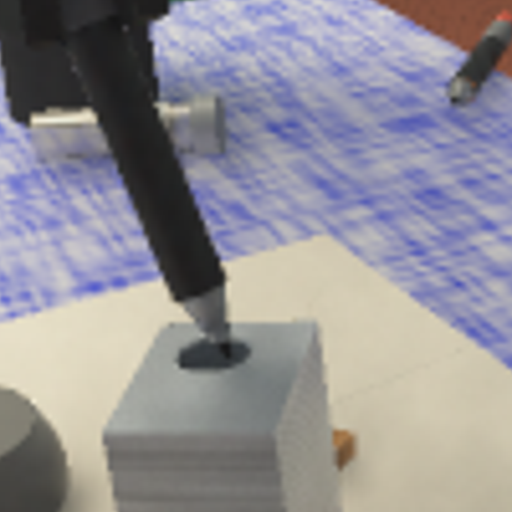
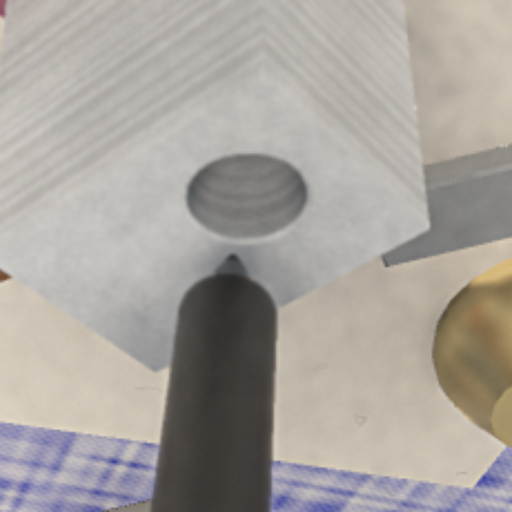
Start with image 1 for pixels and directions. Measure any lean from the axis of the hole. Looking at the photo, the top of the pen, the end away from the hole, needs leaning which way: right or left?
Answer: right
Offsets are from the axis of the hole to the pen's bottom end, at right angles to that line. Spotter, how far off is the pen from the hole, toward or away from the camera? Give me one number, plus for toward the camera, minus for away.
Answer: +6.2 mm
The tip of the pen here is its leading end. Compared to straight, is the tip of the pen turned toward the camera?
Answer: Yes
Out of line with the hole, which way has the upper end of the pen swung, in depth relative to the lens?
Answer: Away from the lens
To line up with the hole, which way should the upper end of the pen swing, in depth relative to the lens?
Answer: Toward the lens
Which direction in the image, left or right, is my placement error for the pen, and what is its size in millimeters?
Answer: Right, 2.5 mm
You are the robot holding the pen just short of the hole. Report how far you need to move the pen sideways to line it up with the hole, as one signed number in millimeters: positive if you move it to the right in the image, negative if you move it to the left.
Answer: -2.5 mm
